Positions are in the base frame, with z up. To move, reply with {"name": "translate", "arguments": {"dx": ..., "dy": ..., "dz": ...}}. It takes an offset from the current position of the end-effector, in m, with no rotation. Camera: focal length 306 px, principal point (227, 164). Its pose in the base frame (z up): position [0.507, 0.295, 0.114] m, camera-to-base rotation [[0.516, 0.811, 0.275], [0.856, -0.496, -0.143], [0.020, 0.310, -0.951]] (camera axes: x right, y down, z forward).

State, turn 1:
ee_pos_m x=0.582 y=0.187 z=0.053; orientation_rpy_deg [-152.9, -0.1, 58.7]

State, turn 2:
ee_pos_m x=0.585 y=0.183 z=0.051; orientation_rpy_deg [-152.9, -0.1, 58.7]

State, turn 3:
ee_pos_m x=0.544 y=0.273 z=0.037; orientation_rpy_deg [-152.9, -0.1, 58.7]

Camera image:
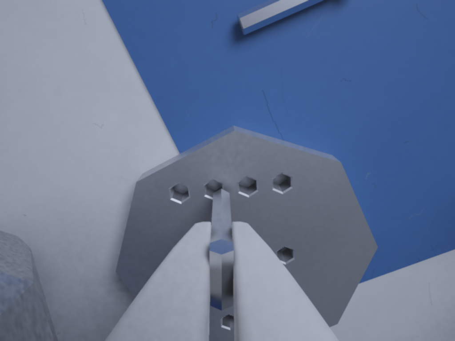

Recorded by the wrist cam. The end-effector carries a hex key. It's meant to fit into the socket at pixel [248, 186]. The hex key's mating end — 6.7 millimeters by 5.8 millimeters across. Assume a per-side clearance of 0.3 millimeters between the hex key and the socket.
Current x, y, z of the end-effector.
x=0.544 y=0.273 z=0.037

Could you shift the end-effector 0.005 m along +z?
{"name": "translate", "arguments": {"dx": 0.000, "dy": 0.000, "dz": 0.005}}

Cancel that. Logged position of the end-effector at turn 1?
x=0.582 y=0.187 z=0.053

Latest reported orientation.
[-152.9, -0.1, 58.7]

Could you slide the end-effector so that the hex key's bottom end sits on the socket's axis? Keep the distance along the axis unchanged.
{"name": "translate", "arguments": {"dx": 0.003, "dy": 0.010, "dz": 0.000}}
